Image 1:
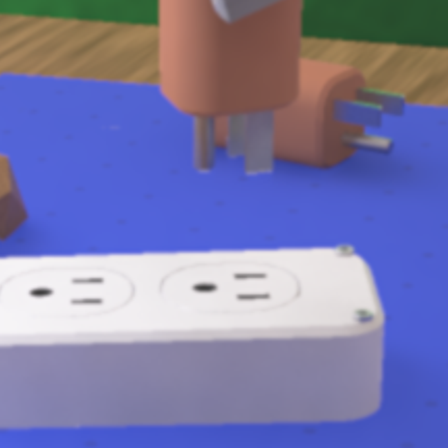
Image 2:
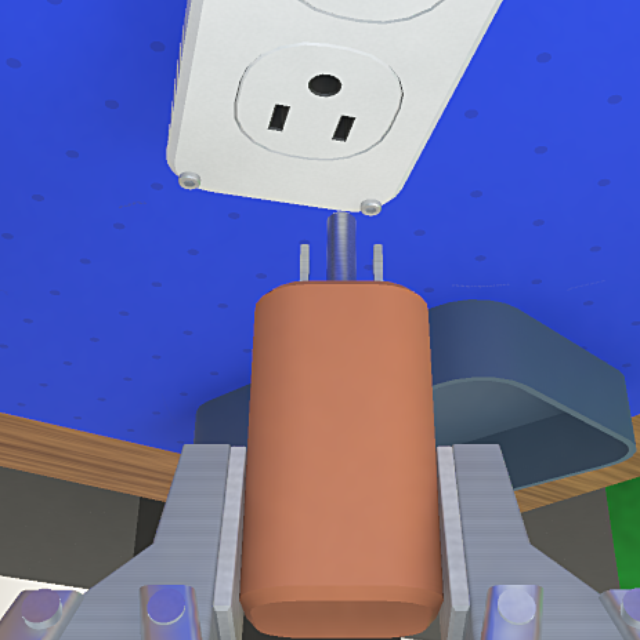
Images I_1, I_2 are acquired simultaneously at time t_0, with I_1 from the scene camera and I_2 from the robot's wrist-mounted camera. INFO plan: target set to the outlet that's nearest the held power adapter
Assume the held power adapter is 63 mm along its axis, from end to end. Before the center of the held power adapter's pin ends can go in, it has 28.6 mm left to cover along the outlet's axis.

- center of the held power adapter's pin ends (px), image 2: (341, 236)
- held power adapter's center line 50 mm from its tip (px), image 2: (341, 526)
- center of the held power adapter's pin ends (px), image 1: (228, 165)
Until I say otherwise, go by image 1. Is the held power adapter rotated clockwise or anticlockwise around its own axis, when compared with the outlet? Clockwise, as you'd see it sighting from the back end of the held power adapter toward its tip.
anticlockwise
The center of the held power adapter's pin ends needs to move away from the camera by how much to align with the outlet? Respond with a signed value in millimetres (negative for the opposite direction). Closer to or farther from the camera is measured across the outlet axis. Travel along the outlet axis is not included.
-4.5
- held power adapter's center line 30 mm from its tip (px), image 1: (229, 39)
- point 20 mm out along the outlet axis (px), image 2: (316, 193)
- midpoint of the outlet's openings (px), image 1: (229, 286)
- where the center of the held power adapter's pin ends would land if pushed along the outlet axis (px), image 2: (341, 109)
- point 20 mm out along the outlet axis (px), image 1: (230, 207)
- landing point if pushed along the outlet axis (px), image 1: (227, 279)
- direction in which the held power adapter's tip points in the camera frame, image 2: [0.00, -0.85, 0.52]
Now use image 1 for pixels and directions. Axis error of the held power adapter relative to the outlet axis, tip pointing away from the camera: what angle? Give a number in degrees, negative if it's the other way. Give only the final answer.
0
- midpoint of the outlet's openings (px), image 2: (317, 106)
